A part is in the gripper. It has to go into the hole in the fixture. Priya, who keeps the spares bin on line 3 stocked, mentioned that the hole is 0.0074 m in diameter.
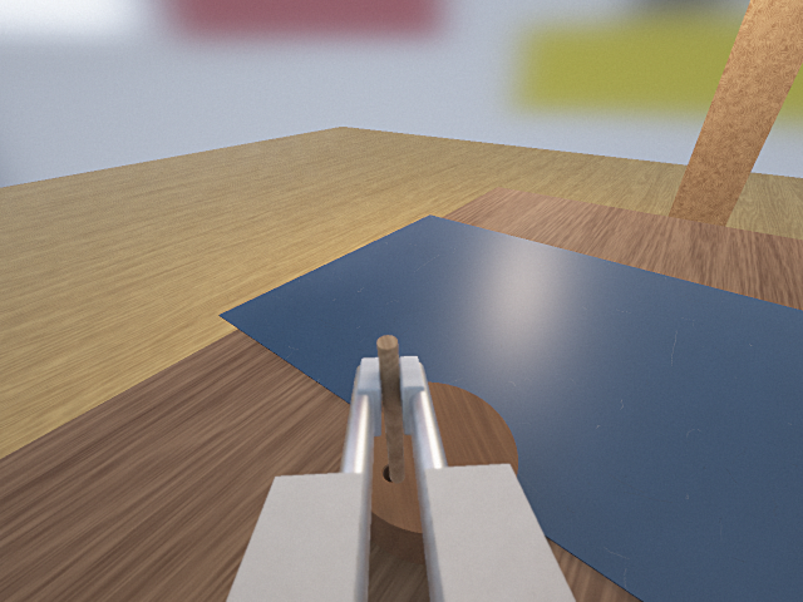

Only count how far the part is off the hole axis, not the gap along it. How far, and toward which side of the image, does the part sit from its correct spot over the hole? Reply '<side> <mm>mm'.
right 2.3mm
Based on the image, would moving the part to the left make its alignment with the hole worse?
No
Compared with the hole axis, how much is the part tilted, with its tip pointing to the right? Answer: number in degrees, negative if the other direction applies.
2
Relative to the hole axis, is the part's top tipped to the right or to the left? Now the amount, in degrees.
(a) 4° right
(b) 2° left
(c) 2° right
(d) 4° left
b
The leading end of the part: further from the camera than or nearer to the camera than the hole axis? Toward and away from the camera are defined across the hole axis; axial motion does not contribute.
nearer
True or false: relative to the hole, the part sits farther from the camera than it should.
False
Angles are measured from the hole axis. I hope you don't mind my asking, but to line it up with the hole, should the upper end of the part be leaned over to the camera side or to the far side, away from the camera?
Far side
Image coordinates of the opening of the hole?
(391, 472)
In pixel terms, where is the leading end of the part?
(397, 475)
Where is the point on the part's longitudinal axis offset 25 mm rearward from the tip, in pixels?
(394, 437)
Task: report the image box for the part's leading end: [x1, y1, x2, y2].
[389, 468, 405, 483]
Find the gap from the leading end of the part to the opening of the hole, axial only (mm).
6.8
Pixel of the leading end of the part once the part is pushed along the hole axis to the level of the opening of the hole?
(397, 485)
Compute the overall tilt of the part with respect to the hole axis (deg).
3
